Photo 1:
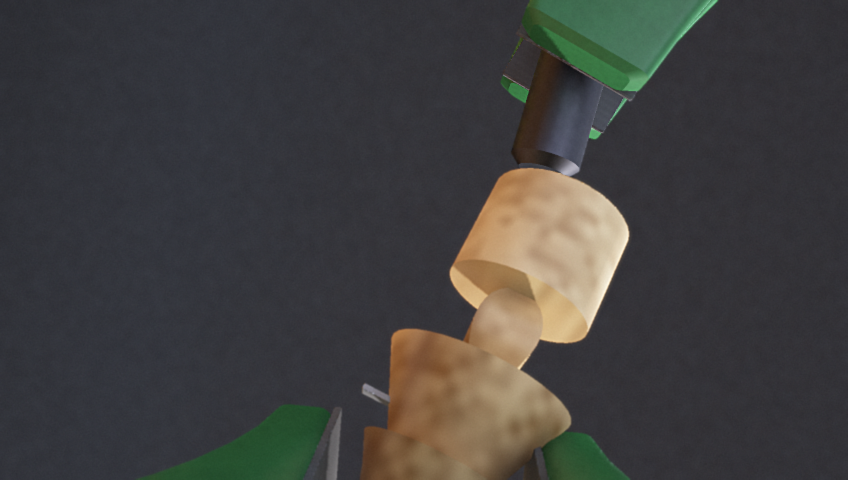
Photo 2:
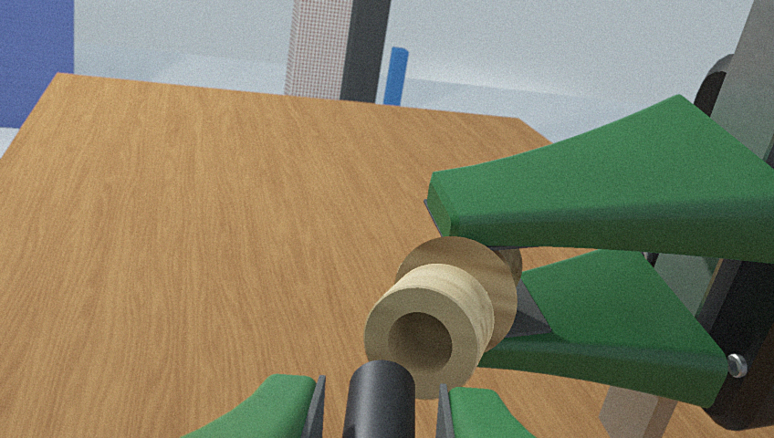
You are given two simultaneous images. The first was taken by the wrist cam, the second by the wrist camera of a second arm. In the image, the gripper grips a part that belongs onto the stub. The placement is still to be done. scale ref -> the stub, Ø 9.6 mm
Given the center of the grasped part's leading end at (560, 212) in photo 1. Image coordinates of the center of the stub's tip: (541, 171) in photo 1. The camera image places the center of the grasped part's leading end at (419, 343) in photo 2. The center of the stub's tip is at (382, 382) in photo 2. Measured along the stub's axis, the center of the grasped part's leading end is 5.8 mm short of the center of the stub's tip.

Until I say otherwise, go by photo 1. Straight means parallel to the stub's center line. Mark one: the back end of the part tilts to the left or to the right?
left
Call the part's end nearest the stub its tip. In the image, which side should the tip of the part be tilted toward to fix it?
Left
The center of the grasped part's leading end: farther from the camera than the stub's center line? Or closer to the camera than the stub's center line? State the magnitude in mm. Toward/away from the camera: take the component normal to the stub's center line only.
4.8 mm closer
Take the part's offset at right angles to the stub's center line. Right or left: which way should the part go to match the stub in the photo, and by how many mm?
Left, 3.9 mm
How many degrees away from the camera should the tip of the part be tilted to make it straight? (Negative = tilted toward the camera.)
-17°
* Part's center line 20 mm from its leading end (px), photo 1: (497, 344)
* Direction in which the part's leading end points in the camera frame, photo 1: [0.45, -0.80, 0.39]
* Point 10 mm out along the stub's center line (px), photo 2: (385, 345)
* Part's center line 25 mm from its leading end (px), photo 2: (453, 298)
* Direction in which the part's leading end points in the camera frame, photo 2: [-0.29, 0.18, -0.94]
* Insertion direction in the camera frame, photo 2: [-0.04, 0.39, -0.92]
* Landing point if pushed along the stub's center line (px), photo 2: (419, 365)
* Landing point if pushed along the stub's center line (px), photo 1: (572, 170)
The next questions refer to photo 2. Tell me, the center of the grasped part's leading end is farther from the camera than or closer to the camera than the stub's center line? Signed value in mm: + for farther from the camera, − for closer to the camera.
-3.1
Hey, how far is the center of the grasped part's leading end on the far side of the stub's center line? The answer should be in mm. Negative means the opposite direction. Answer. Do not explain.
-3.1
